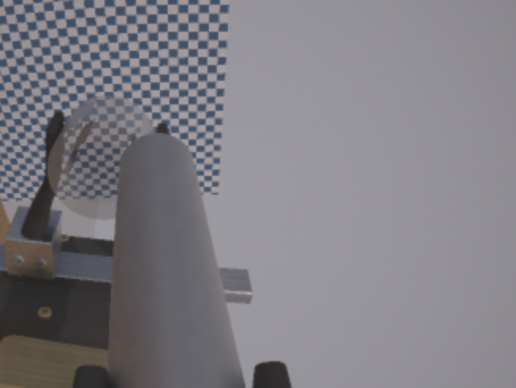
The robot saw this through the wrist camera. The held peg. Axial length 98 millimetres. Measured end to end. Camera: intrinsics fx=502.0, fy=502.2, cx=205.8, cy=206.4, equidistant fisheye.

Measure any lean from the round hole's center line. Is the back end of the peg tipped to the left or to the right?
right
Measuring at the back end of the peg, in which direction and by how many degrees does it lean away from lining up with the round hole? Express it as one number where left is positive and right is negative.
-3°
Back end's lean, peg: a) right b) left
a
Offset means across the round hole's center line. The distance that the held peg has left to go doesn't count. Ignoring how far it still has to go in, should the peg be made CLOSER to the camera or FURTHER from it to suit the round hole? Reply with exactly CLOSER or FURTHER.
FURTHER
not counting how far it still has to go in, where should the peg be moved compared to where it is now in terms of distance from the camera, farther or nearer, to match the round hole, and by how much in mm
farther, 9.6 mm
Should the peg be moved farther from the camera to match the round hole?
Yes
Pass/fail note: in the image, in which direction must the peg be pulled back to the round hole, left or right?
Left
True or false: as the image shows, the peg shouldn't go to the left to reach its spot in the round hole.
False
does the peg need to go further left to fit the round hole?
yes
